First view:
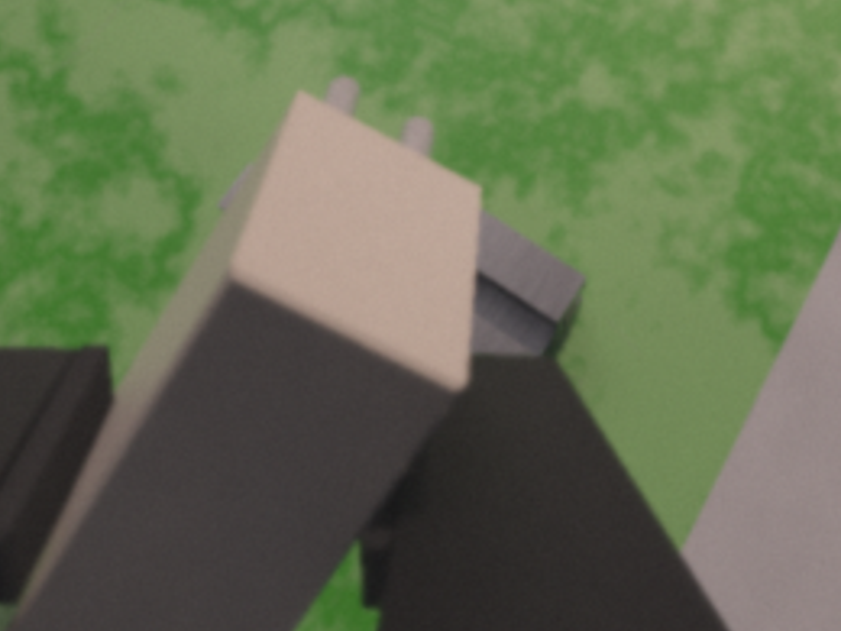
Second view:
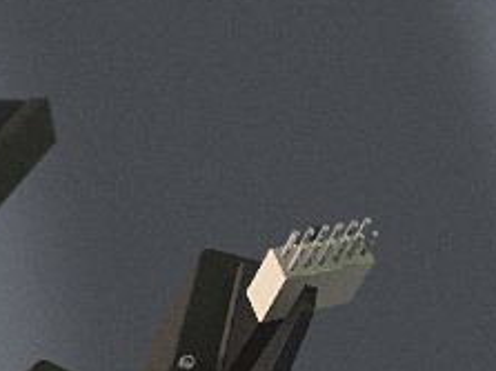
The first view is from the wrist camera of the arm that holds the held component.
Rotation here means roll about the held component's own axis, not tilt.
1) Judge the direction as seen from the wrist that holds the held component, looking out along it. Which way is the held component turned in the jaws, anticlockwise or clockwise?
Clockwise
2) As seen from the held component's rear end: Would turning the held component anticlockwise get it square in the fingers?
Yes
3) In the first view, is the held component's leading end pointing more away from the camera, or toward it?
Away
